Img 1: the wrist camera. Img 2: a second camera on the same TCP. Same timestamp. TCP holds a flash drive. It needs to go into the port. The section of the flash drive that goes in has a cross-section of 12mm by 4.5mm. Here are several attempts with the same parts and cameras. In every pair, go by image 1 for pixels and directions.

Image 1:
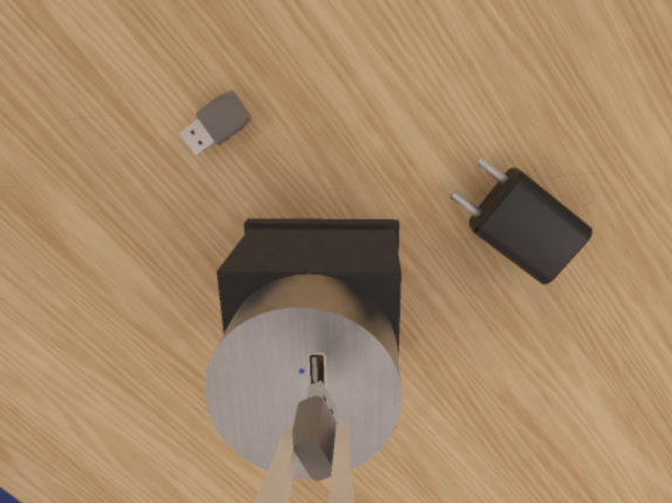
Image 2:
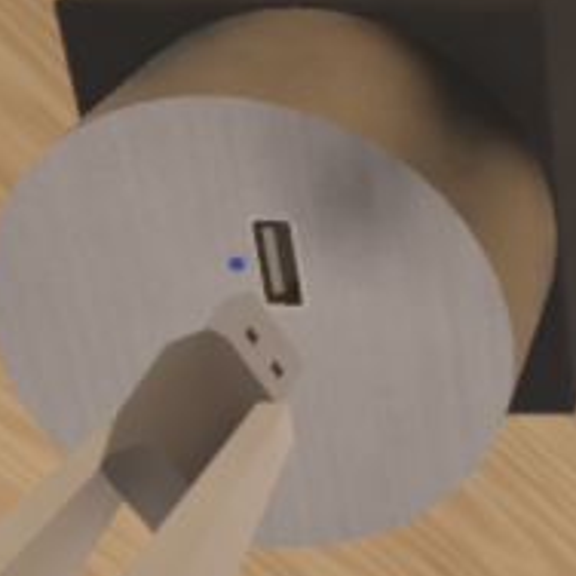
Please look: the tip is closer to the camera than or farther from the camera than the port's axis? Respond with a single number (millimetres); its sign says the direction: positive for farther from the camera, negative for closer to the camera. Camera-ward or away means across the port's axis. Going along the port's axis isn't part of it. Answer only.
+1.0

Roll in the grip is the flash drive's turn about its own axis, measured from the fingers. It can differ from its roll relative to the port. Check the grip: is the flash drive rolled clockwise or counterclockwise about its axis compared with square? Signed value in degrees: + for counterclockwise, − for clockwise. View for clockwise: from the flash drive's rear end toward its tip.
+24

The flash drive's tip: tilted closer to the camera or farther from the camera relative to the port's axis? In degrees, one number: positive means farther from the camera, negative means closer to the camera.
-3
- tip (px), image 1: (323, 397)
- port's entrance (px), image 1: (317, 370)
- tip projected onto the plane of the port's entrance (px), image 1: (326, 374)

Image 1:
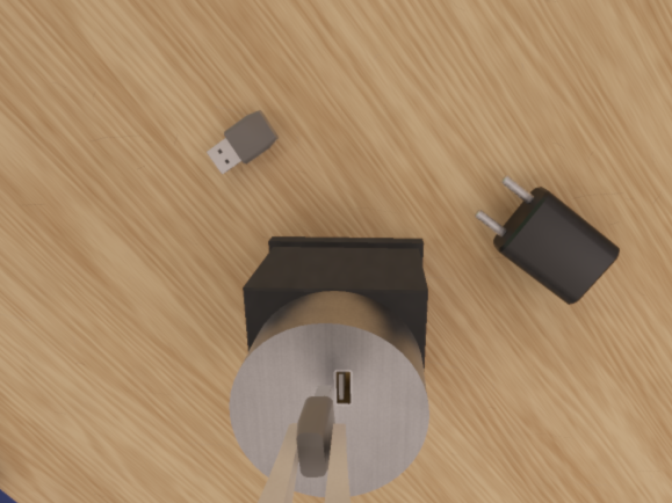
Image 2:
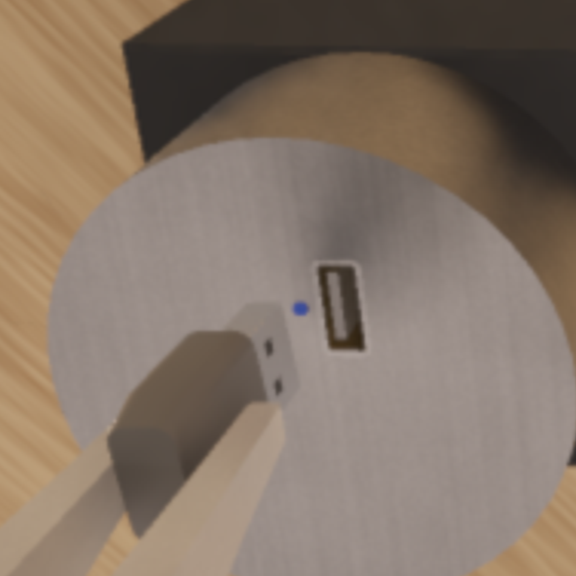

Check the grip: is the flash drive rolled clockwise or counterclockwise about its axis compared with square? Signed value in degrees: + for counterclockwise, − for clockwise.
+4

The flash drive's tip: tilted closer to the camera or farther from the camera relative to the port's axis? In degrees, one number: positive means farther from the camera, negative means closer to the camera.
0
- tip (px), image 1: (326, 401)
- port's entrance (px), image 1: (343, 387)
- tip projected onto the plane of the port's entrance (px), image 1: (328, 387)

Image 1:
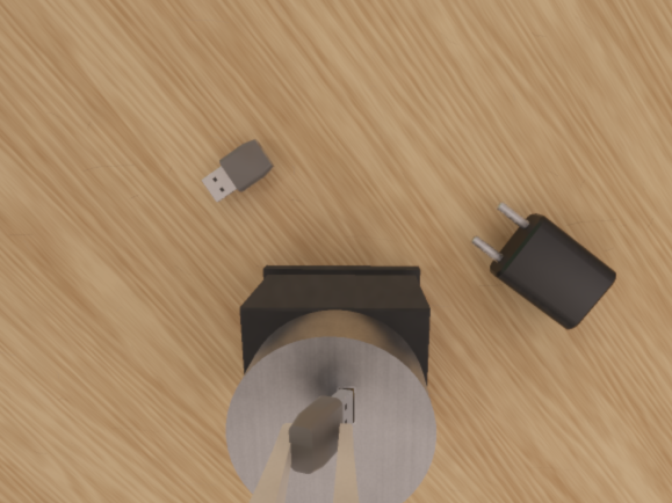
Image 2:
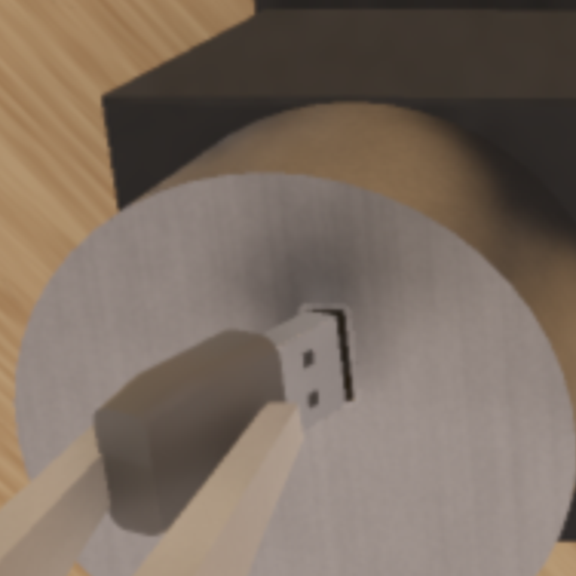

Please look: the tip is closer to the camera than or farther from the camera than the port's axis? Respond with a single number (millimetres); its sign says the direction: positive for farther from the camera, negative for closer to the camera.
-0.1

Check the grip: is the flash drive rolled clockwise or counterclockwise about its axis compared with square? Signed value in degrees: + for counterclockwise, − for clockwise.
0

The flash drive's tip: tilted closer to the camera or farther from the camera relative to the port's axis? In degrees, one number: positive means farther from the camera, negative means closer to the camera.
-2
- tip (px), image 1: (346, 406)
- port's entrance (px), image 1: (346, 405)
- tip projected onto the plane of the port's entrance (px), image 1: (346, 405)

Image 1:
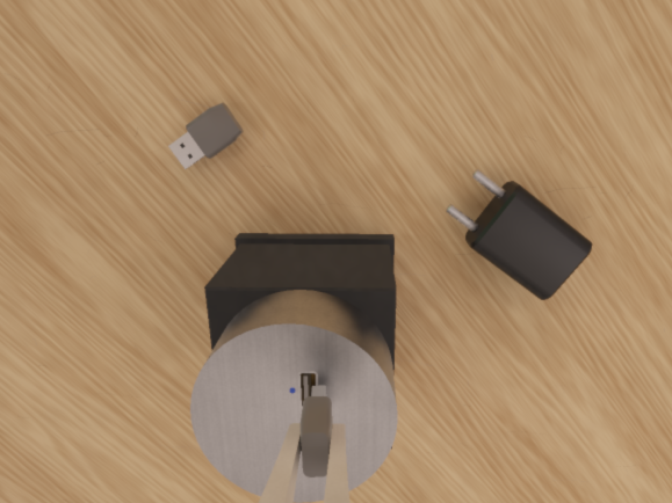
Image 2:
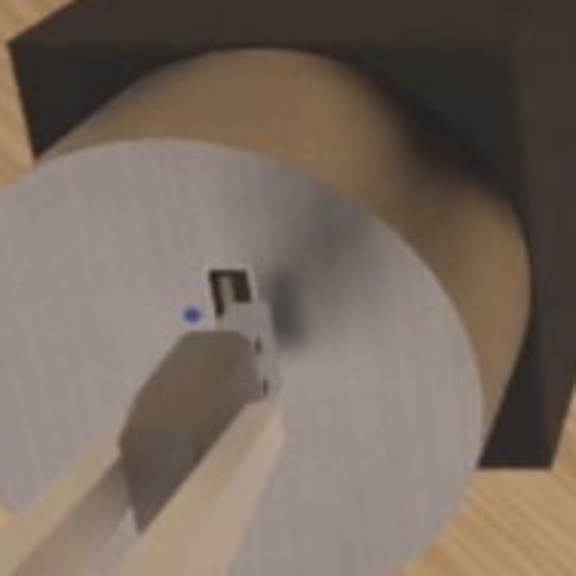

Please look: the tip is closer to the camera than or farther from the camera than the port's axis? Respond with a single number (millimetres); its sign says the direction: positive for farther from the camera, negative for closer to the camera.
+1.2

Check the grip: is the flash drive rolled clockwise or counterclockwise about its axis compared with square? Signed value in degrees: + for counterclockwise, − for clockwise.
+1

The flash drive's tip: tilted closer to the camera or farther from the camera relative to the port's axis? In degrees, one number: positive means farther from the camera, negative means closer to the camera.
+2
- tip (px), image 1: (319, 401)
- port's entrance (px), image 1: (308, 390)
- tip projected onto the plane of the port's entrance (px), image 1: (320, 395)
